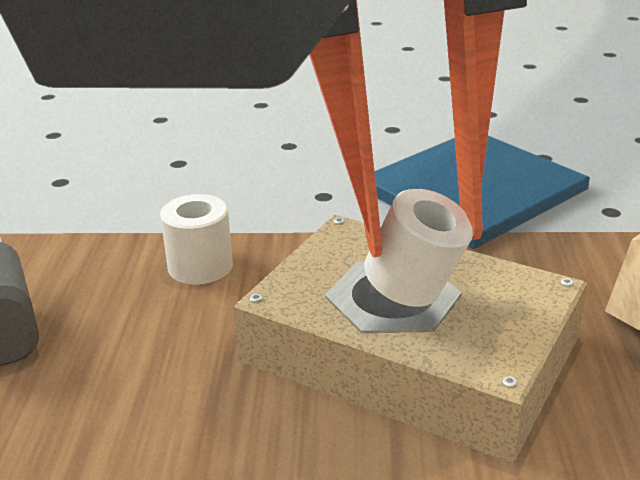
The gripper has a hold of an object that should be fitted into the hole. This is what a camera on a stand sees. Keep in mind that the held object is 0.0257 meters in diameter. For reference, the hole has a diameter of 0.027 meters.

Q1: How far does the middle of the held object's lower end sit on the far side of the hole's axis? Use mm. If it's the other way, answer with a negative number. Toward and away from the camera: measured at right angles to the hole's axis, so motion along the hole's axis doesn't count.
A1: -5.0
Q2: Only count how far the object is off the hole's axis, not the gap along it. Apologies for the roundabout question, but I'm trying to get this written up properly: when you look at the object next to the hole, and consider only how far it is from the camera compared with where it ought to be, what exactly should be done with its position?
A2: Move it farther from the camera
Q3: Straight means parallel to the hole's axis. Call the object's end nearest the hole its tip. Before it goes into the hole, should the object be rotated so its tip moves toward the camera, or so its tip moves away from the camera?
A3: It should be rotated so its tip moves toward the camera.
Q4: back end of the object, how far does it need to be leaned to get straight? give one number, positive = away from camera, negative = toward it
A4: +7°
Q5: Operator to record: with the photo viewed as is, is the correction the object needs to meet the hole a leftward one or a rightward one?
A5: Leftward
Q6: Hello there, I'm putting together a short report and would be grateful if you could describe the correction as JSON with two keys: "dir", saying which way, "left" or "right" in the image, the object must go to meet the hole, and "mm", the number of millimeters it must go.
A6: {"dir": "left", "mm": 2.9}
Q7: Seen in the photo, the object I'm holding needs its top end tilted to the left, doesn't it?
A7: Yes
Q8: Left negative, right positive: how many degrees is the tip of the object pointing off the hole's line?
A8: -20°
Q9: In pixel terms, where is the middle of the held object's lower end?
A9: [402, 276]
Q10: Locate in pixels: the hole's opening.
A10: [393, 293]
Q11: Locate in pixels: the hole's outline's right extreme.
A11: [434, 295]
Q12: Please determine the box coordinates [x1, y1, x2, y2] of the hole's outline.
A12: [352, 270, 434, 318]
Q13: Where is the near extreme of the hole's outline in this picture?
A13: [392, 318]
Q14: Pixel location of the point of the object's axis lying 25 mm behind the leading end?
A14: [433, 217]
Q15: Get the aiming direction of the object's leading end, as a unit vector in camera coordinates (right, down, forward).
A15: [-0.31, 0.72, 0.62]
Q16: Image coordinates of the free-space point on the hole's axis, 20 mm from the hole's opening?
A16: [394, 241]
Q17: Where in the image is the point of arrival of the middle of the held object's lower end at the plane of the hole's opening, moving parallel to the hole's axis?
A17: [401, 302]
